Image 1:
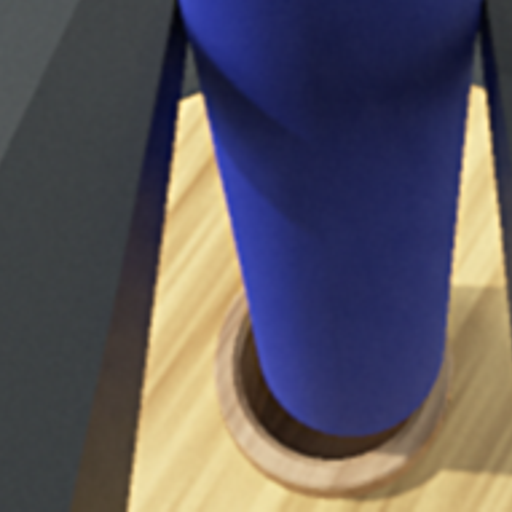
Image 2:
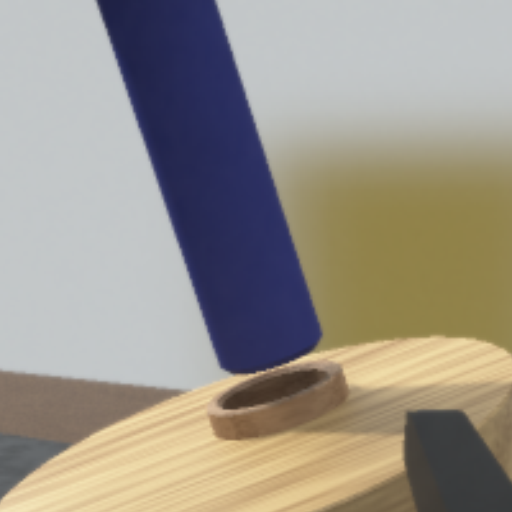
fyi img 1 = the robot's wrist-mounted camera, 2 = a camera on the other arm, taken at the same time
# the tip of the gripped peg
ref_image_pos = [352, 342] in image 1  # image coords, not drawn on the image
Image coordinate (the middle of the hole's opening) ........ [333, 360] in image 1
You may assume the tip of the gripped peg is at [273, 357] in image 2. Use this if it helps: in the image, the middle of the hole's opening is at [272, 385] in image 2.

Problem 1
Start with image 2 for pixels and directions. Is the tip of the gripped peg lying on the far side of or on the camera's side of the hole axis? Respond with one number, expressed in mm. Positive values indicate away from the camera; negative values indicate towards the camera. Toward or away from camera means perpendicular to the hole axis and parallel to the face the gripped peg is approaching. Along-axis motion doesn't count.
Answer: -1.5
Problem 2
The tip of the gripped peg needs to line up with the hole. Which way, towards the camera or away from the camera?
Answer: Away
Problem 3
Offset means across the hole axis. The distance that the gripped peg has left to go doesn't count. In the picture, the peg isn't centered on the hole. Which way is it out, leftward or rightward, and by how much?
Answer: Rightward, 1.9 mm
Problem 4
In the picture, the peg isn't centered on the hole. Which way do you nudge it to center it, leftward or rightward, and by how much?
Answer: Leftward, 1.9 mm
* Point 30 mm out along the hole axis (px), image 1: [325, 277]
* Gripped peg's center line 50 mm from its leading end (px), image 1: [342, 179]
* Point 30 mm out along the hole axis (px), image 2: [226, 245]
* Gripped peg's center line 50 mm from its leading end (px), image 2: [194, 117]
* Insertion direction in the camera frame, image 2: [0.32, 0.93, 0.17]
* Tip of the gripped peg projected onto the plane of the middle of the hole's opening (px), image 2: [282, 384]
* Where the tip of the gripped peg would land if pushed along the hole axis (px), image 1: [352, 357]
